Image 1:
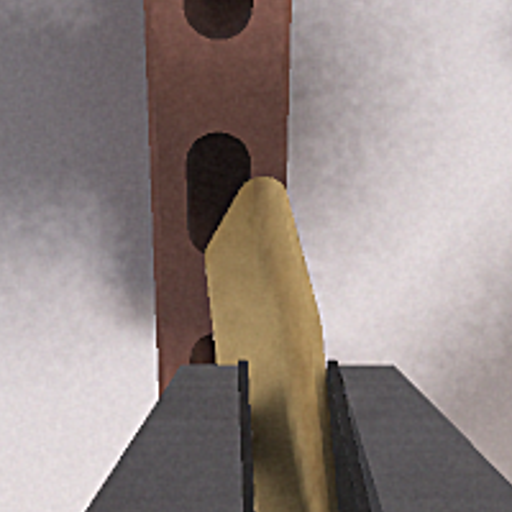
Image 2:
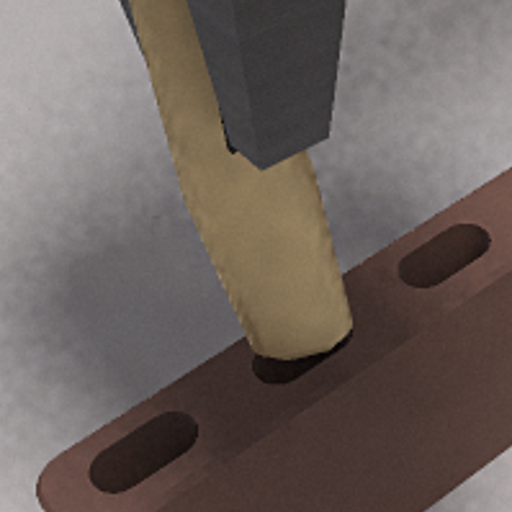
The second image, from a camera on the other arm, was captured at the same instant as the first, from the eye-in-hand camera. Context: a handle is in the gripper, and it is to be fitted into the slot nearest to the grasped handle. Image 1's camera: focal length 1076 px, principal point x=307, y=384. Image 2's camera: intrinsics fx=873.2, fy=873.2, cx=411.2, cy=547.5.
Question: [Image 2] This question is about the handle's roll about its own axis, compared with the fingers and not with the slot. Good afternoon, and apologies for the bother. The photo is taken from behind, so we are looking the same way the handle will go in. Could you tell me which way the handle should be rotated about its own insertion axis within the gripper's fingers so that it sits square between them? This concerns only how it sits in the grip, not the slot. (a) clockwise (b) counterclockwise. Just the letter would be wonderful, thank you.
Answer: b

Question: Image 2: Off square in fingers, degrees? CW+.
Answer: +27.7°

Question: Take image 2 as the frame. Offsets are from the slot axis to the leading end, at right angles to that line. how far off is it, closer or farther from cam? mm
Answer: closer, 3 mm

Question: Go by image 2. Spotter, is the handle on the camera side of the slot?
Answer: Yes

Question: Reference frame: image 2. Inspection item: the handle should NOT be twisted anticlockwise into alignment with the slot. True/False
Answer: False

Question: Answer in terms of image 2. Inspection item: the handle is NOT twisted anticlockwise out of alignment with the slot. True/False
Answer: True

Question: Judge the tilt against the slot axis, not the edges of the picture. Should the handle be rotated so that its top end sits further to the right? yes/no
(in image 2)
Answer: yes

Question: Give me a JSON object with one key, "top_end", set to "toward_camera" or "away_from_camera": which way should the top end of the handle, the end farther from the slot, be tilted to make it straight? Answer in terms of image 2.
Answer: {"top_end": "away_from_camera"}

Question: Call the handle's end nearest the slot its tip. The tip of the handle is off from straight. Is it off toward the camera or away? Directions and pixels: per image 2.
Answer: away
